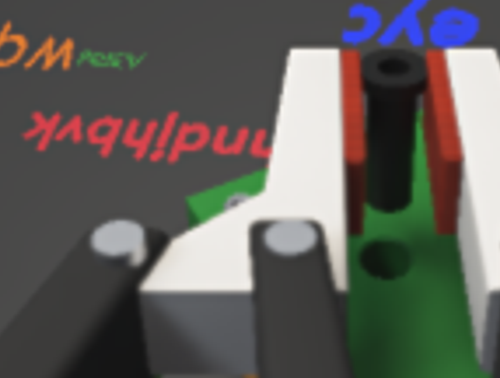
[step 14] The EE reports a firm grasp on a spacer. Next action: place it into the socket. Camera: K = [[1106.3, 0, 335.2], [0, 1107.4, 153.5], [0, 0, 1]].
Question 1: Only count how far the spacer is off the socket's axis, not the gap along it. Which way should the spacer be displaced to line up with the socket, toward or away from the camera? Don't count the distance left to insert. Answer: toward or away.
toward
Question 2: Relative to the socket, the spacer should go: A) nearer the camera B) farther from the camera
A
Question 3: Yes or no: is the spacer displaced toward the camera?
No
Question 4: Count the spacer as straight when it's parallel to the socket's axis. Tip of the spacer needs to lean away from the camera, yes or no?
Yes
